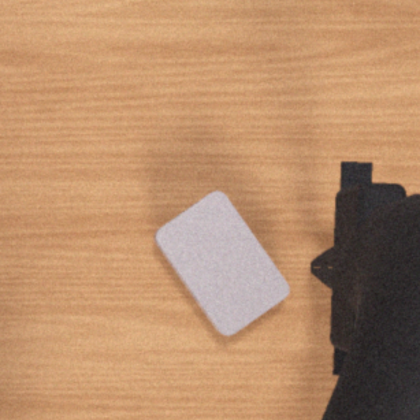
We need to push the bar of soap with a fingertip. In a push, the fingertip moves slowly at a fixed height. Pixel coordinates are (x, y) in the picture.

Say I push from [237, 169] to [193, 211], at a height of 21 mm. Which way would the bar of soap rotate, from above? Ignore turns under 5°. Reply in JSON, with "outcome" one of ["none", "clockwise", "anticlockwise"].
{"outcome": "anticlockwise"}
